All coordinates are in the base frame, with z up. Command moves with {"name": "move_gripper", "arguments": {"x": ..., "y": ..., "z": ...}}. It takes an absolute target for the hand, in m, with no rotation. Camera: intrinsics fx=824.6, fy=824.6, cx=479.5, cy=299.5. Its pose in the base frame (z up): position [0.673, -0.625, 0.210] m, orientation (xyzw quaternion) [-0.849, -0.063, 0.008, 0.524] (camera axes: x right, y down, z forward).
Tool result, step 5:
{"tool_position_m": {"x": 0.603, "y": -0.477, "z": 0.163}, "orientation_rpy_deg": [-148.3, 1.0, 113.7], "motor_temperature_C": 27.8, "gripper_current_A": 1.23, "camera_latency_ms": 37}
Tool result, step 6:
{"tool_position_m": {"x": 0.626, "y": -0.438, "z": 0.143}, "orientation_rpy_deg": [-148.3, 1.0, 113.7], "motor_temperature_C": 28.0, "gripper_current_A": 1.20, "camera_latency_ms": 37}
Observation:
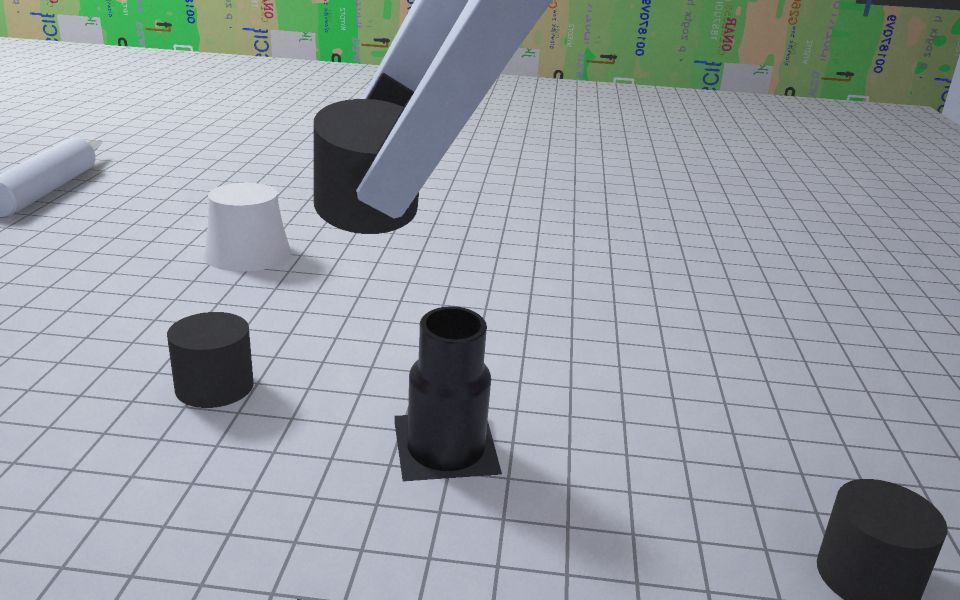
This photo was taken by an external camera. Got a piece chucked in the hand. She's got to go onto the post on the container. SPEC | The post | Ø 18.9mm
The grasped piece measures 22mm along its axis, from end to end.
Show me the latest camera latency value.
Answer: 37 ms

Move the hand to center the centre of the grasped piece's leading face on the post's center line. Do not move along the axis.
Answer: {"name": "move_gripper", "arguments": {"x": 0.648, "y": -0.428, "z": 0.143}}
